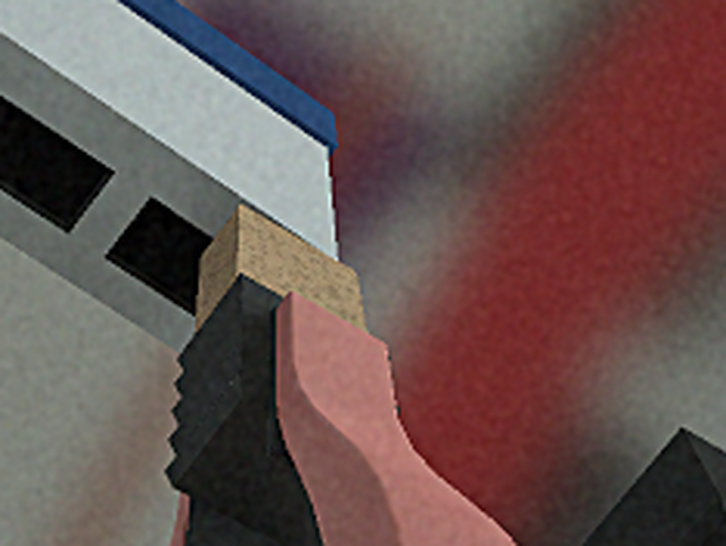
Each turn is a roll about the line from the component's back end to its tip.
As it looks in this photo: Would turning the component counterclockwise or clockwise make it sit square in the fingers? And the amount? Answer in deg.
counterclockwise, 2°
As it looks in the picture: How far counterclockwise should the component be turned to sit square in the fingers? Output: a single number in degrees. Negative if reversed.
2
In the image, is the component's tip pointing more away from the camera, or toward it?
away
